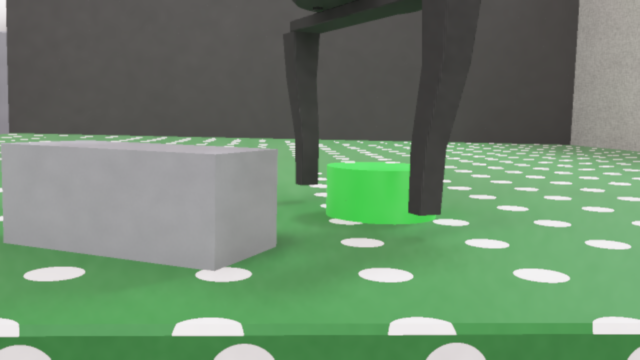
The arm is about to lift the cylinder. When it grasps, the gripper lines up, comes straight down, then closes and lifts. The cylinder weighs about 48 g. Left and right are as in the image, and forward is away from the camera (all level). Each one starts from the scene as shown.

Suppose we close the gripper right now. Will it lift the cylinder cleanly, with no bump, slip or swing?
Yes.

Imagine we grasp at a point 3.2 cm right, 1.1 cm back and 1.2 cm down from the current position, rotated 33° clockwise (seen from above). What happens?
A finger hits the table on the way in.

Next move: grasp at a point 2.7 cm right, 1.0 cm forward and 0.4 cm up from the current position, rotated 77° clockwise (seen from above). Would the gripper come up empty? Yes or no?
No
